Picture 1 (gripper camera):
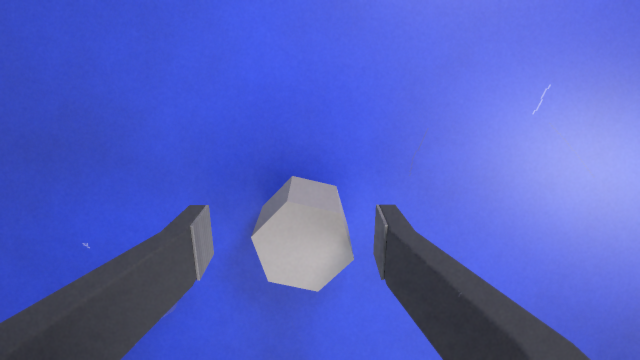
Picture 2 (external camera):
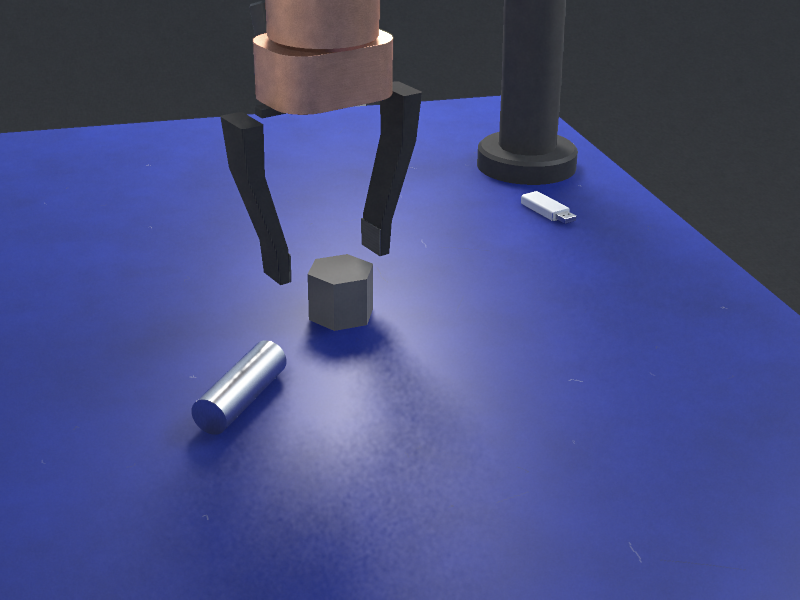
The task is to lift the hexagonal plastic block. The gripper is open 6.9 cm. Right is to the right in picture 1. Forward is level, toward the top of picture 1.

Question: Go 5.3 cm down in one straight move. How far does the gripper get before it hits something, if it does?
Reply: About 3.7 cm
